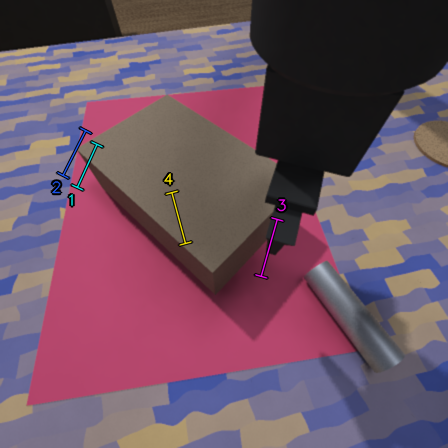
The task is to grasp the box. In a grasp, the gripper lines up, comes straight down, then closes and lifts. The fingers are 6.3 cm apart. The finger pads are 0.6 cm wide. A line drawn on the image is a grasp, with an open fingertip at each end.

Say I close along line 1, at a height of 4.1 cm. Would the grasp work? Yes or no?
No
